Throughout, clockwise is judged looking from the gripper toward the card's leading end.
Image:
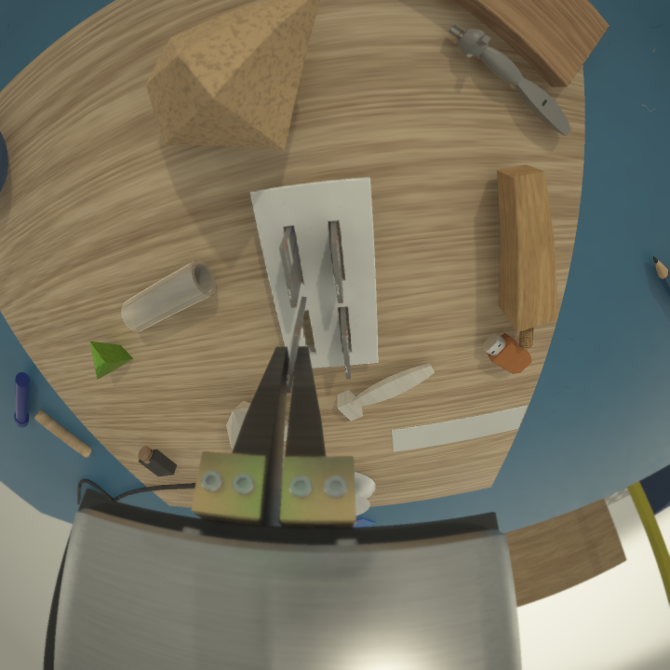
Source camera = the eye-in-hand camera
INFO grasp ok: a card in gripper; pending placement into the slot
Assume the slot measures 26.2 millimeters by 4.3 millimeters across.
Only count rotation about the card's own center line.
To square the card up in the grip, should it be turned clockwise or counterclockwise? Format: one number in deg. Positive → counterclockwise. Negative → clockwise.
+12
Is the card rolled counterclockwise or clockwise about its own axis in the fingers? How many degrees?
Clockwise, 12°
